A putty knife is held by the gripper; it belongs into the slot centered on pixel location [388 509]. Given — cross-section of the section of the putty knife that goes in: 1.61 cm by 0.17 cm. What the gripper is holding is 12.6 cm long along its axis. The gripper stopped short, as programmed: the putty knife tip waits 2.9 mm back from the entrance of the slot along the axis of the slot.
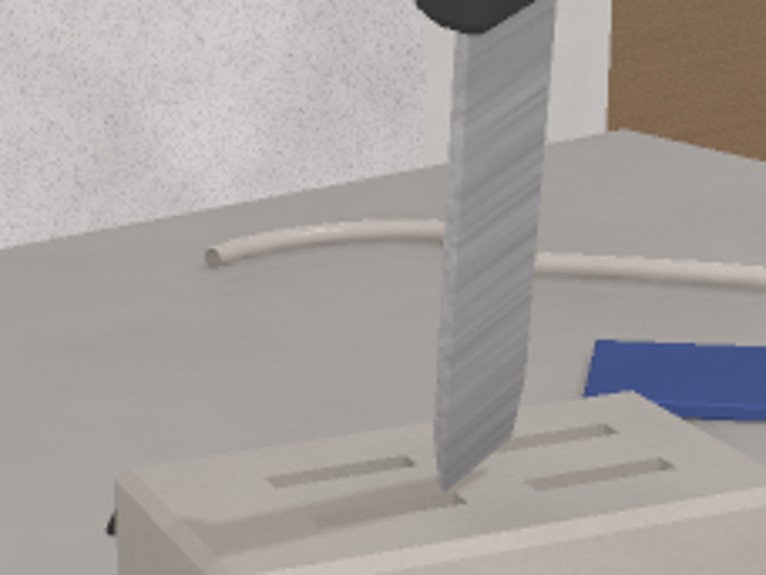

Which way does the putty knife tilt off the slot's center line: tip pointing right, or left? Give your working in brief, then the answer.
Tip at (476, 462)
50 mm back along its center line: (503, 63)
If it were straight, that would be at (486, 23)
The difference has a component of 15.3 px right
At about 9.73 px/mm, that's 15.3 / 9.73 = 1.6 mm
Its tail end leans asin(1.6 / 50) = 2° that way, so its tip points left
Answer: Left
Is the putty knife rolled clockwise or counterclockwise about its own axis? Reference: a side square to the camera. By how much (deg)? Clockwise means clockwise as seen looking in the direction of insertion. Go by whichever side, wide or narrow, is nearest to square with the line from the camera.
Clockwise, 31°
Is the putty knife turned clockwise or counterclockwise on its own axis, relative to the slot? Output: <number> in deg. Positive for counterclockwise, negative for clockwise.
30
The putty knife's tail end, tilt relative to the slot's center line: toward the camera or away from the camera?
Toward
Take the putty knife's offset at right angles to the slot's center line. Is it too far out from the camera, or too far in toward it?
Too far out from the camera, 7.7 mm.
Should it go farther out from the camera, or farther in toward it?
Farther in toward the camera, 7.7 mm.
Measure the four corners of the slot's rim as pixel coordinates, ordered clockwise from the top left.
(307, 516), (454, 491), (469, 503), (320, 528)
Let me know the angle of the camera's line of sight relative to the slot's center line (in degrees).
68°
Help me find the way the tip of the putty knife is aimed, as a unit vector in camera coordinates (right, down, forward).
[0.03, 0.79, 0.61]
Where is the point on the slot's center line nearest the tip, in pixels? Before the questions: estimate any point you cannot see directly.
(388, 486)
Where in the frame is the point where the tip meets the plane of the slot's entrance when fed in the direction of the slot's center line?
(475, 486)
